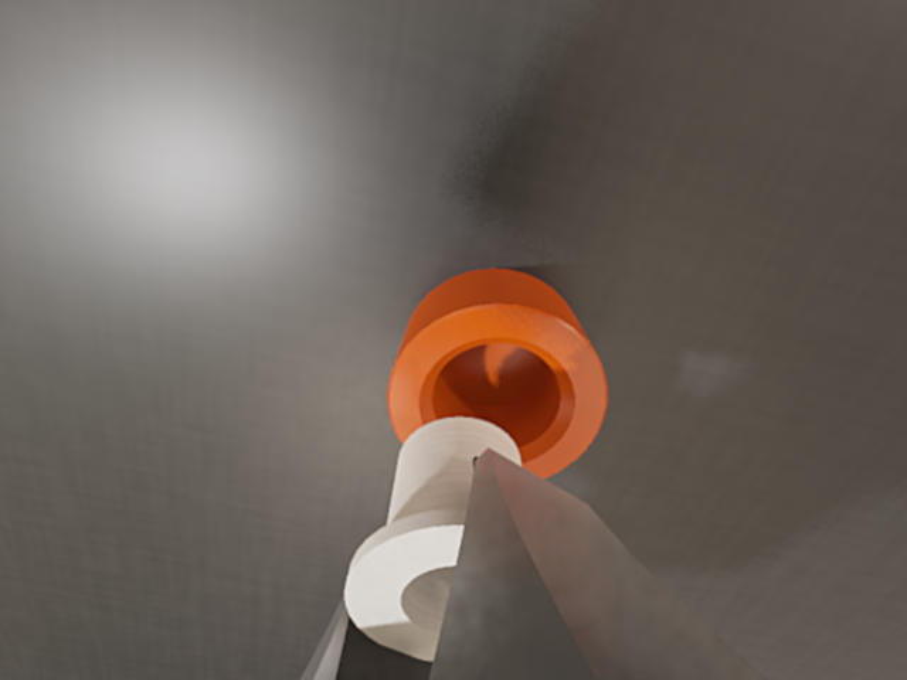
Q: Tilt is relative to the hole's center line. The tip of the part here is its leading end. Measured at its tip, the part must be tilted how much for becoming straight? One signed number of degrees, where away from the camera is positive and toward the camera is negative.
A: +2°
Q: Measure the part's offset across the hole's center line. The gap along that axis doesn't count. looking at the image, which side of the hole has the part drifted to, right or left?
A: left
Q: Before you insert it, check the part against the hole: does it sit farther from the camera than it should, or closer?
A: Farther
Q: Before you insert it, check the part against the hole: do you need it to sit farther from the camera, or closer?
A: Closer
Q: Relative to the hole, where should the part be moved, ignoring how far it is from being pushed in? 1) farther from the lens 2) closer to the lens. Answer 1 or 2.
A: 2
